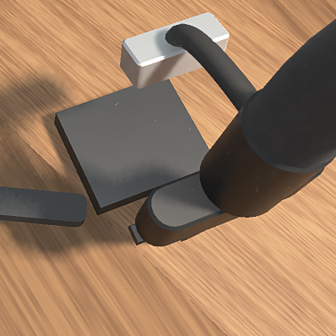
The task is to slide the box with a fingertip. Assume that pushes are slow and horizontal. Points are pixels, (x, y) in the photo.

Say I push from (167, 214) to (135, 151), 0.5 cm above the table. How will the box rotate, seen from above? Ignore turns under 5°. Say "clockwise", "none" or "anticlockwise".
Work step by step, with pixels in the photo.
In the photo, it goes mostly up.
The center of mass is at (132, 142).
The push's line passes through the center of mass.
Pushing up, through the center of mass, slides it with almost no turn.
Answer: none
